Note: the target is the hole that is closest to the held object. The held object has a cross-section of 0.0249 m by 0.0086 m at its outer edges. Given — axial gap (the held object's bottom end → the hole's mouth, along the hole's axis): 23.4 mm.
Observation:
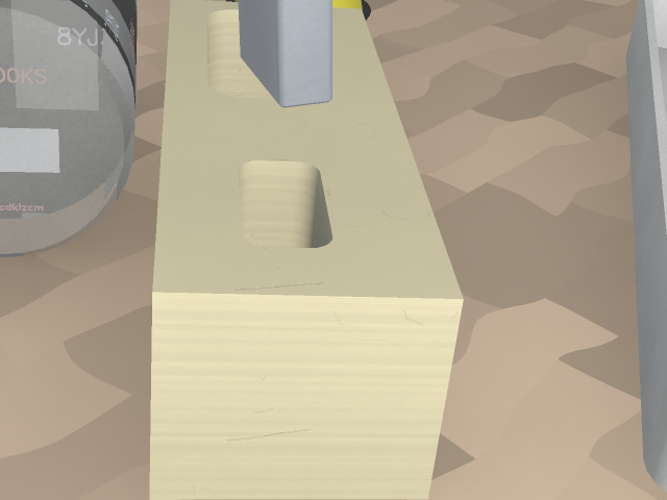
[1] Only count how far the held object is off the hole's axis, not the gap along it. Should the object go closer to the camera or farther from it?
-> Farther
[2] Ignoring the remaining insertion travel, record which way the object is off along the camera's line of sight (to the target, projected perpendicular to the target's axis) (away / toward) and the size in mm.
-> Toward, 1.5 mm
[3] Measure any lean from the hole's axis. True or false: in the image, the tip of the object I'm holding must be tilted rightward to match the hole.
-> False
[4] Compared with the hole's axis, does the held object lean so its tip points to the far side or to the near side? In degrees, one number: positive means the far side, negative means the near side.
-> -2
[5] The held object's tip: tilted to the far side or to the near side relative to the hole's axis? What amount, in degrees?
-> Near side, 2°
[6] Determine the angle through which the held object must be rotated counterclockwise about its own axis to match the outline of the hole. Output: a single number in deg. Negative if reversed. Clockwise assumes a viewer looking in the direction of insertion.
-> -13
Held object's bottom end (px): [284, 78]
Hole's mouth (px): [283, 201]
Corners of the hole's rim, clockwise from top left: [237, 159], [318, 162], [335, 248], [243, 246]
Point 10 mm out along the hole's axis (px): [287, 149]
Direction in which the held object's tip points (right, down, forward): [0.00, 0.88, 0.48]
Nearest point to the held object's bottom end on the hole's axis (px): [293, 76]
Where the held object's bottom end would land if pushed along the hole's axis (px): [274, 204]
